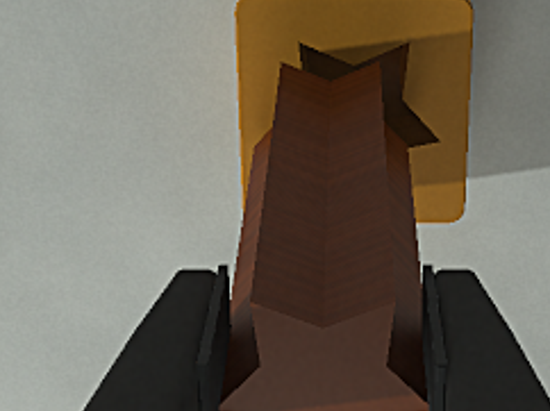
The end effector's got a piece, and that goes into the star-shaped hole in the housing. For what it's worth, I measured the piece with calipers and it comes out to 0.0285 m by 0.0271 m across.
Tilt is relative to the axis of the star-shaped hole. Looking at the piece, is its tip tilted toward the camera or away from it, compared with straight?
toward

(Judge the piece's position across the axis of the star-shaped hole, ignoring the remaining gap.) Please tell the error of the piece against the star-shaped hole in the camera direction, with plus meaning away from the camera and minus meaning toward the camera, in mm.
+1.2 mm

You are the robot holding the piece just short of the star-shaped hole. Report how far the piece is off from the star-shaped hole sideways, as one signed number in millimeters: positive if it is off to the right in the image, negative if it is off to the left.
-4.2 mm

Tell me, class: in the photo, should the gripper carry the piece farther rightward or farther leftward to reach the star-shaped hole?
It should carry it farther rightward.
